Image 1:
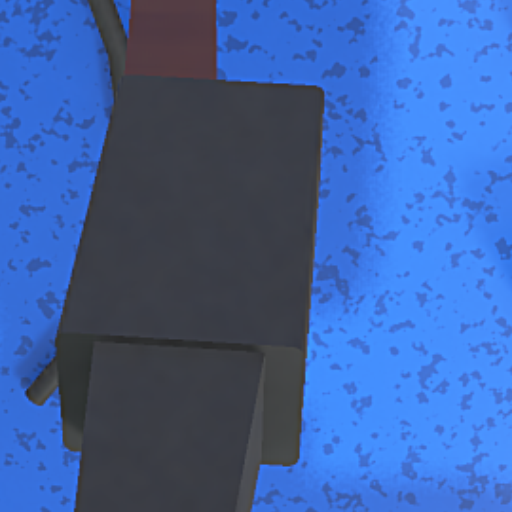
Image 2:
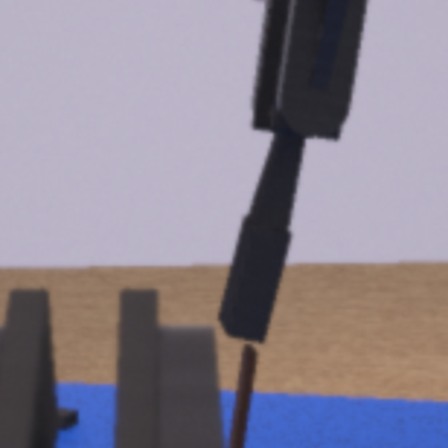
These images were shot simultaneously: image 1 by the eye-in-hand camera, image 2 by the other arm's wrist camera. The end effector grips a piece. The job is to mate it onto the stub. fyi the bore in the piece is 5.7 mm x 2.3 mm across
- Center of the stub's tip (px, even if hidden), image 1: (167, 144)
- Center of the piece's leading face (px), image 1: (221, 134)
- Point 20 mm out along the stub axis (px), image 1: (157, 374)
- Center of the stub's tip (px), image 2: (251, 346)
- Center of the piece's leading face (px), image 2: (240, 331)
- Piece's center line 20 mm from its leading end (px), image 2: (267, 226)
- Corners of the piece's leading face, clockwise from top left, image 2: (216, 319), (253, 327), (265, 345), (225, 336)
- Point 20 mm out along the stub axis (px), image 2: (267, 236)
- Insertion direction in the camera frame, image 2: [-0.15, 0.99, -0.03]
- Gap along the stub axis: 1.8 mm
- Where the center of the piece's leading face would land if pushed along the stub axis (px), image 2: (238, 341)
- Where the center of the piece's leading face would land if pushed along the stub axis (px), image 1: (221, 117)
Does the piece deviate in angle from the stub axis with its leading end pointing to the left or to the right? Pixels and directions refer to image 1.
Right
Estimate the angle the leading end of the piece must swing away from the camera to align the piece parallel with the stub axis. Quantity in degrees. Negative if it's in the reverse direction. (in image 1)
5
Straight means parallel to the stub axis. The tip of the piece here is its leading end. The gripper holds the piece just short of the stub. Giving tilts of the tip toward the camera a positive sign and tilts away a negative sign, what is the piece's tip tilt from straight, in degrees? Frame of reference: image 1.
+5°
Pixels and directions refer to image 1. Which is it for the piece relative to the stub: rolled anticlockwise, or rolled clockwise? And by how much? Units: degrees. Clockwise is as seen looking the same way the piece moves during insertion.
1° anticlockwise
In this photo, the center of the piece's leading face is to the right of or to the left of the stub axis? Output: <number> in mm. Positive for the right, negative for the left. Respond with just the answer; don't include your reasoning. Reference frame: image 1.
2.9
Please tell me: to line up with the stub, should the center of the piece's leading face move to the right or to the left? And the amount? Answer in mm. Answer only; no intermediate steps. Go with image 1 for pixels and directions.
2.9 mm left
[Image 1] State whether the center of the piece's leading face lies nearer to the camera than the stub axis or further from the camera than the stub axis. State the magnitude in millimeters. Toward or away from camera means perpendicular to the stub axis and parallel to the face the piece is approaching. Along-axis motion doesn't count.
1.8 mm nearer
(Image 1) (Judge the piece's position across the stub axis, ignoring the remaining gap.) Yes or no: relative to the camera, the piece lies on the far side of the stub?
No
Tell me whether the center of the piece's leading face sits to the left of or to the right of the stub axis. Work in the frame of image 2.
Left
